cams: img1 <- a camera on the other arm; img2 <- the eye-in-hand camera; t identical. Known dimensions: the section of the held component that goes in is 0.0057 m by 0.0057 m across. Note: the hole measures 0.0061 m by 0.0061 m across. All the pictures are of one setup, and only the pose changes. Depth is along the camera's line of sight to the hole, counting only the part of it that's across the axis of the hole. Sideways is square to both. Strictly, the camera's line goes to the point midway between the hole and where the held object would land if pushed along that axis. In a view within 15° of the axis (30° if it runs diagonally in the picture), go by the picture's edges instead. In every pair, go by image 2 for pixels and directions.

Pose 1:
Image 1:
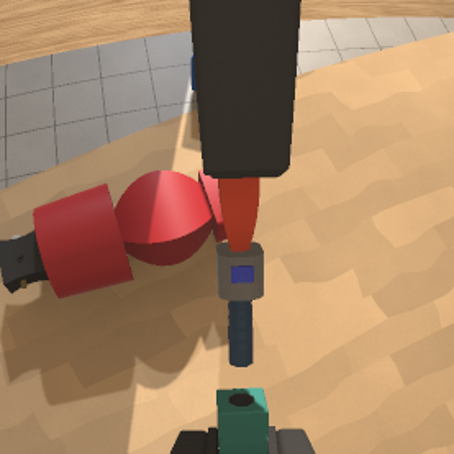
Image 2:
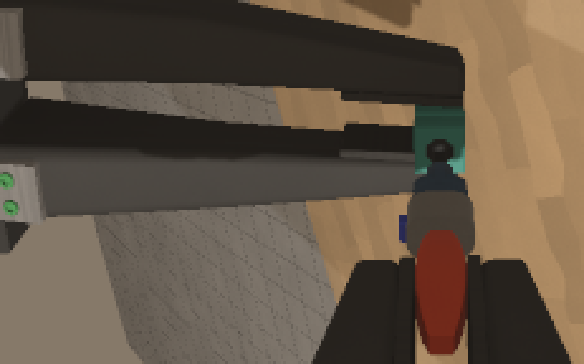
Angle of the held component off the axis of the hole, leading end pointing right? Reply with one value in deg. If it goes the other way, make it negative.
0
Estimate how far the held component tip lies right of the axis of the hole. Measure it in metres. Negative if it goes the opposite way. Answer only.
0.0000
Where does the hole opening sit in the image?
(439, 151)
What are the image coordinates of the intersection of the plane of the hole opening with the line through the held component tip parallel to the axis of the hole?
(439, 151)
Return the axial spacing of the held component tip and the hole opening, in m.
0.0105 m

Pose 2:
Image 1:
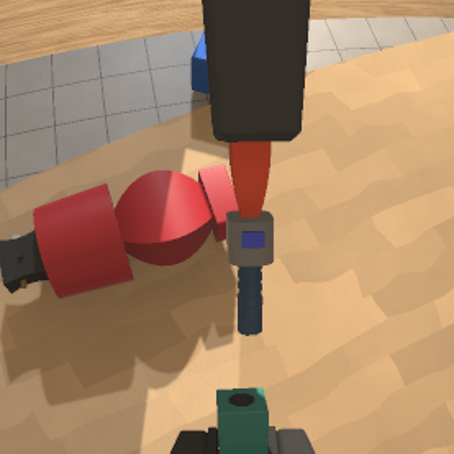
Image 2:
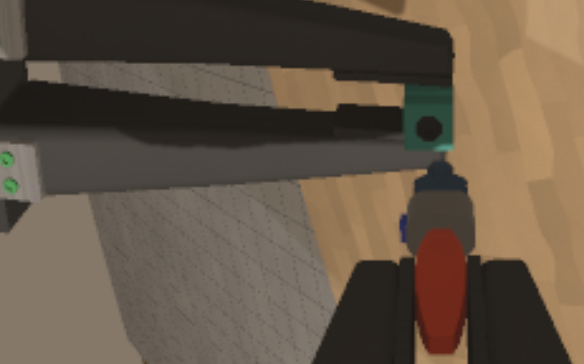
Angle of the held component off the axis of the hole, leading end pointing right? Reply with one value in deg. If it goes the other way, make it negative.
0
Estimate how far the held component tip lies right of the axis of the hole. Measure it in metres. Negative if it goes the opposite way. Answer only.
0.0028
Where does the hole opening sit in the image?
(428, 128)
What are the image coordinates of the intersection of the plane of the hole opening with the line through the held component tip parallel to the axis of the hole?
(440, 138)
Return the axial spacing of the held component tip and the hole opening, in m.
0.0173 m

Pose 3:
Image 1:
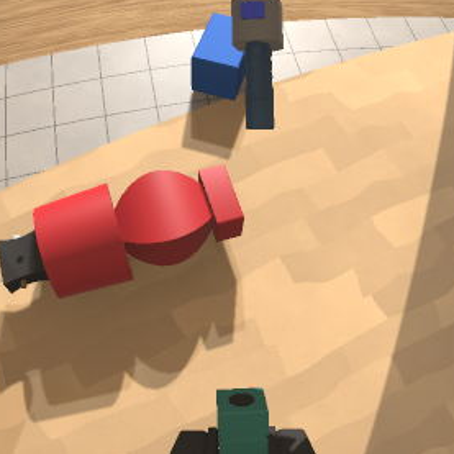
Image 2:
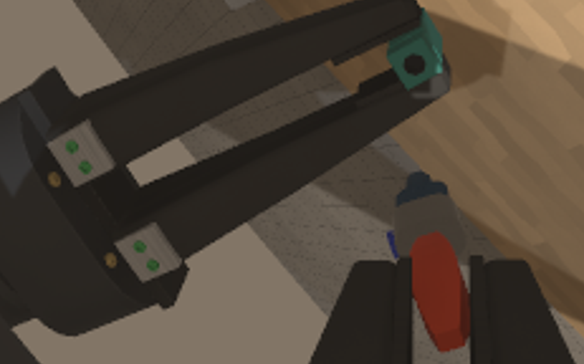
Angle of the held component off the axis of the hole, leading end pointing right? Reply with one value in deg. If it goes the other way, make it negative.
-6
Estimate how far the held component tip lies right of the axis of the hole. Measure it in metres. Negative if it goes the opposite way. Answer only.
0.0028
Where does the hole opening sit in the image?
(414, 64)
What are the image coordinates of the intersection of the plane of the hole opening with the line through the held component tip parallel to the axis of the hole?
(423, 77)
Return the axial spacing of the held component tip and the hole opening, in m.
0.0647 m

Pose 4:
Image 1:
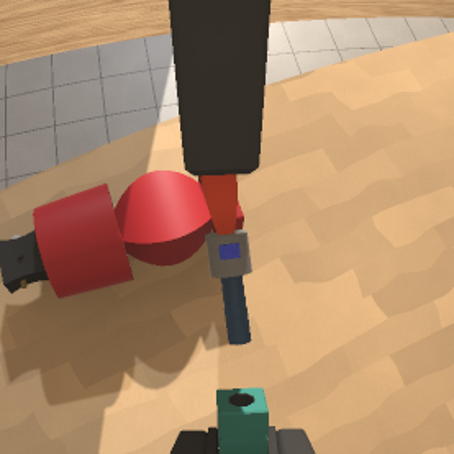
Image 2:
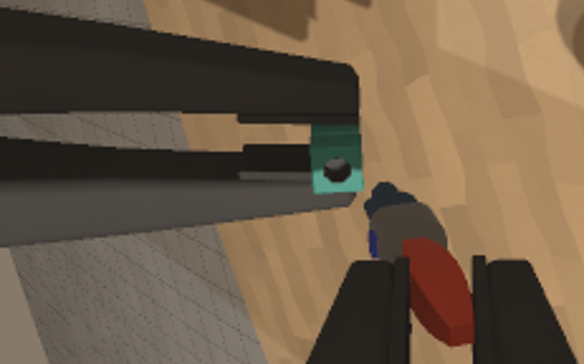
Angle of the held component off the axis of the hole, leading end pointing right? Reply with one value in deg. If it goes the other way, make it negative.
-9
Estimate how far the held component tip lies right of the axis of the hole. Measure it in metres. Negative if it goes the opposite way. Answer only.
0.0104
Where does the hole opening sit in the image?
(337, 170)
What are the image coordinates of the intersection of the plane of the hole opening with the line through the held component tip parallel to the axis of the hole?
(381, 170)
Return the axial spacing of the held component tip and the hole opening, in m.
0.0110 m

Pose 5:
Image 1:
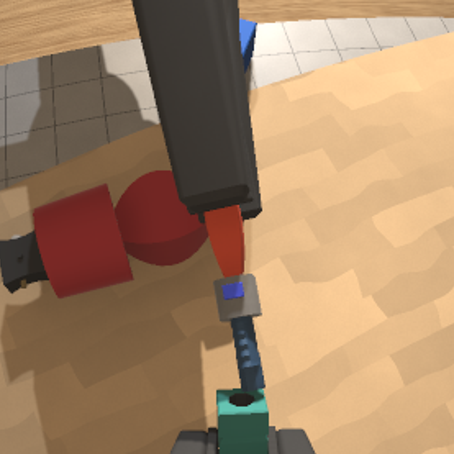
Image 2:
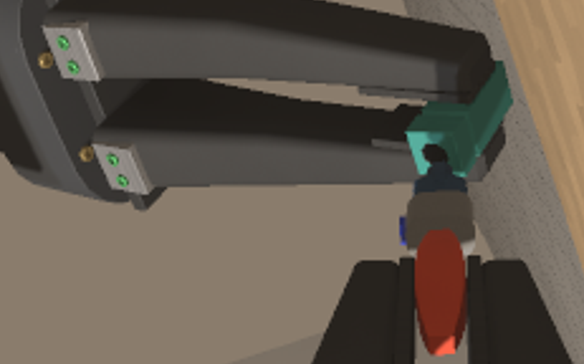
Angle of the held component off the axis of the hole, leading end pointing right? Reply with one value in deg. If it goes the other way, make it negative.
-15
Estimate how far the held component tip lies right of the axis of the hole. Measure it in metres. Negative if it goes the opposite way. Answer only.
0.0030
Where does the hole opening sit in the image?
(435, 155)
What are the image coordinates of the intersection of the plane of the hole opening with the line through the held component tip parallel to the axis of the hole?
(443, 167)
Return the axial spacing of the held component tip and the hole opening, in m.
0.0019 m

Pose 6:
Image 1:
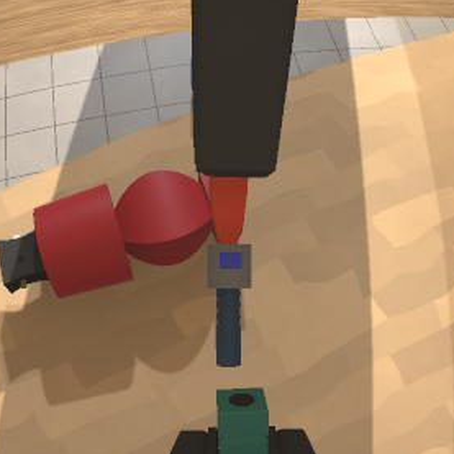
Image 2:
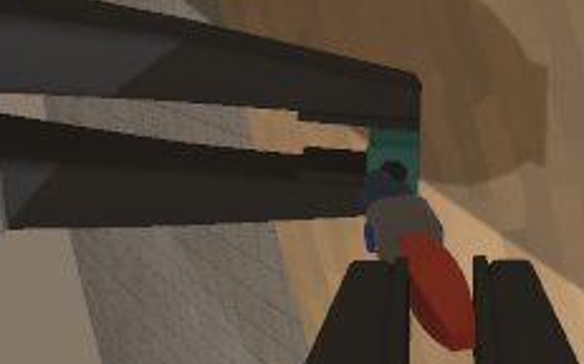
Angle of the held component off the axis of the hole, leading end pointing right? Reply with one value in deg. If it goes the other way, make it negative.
-17
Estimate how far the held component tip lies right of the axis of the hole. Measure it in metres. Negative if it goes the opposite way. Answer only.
-0.0032
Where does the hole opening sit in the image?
(392, 172)
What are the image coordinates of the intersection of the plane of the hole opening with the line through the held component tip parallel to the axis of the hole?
(380, 160)
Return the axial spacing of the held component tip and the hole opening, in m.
0.0113 m
